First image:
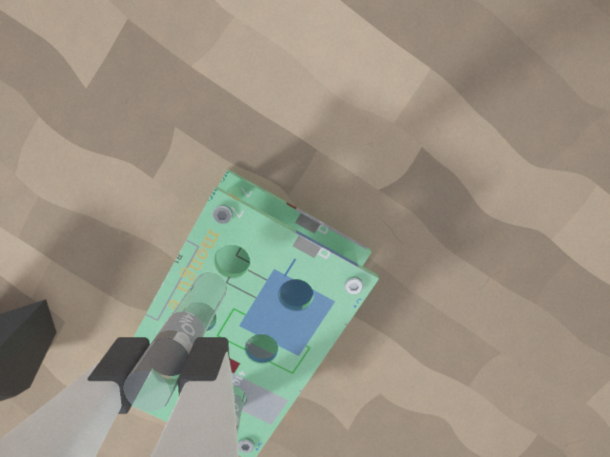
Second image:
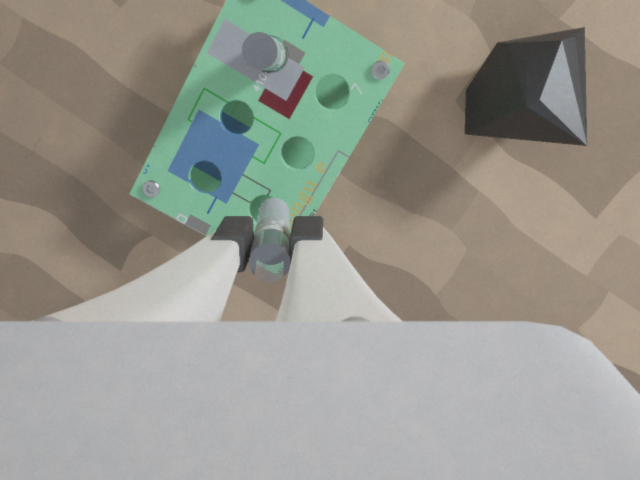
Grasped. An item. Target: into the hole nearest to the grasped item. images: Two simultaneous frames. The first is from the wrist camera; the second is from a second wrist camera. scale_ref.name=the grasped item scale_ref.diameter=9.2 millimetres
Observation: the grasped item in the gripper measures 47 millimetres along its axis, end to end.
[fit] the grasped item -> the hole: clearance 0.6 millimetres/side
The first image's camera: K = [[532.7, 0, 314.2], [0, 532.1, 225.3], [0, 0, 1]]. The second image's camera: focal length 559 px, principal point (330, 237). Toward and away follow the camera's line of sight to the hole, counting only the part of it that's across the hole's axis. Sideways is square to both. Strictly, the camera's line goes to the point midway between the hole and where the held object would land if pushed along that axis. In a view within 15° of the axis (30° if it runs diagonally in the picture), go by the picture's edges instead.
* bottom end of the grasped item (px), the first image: (211, 286)
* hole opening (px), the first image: (232, 261)
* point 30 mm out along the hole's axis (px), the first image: (214, 309)
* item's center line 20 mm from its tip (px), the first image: (189, 321)
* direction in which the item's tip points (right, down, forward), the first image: [0.08, -0.32, 0.94]
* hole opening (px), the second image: (264, 211)
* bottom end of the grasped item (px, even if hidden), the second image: (274, 211)
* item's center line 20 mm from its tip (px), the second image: (272, 229)
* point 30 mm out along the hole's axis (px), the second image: (252, 236)
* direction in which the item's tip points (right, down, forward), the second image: [-0.08, -0.28, 0.96]
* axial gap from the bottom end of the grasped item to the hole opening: 0.0116 m
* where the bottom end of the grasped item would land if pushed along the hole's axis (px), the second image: (277, 203)
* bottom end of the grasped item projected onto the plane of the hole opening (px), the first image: (218, 269)
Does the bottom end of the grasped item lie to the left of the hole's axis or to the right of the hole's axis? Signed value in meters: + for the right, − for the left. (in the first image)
-0.0030
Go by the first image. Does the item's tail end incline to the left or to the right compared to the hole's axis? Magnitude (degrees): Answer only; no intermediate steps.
4° left
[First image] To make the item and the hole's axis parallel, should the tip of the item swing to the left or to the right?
left
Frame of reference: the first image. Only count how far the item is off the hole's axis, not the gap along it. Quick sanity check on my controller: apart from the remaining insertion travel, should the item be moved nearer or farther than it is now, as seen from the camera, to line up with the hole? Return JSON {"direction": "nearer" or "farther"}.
{"direction": "nearer"}
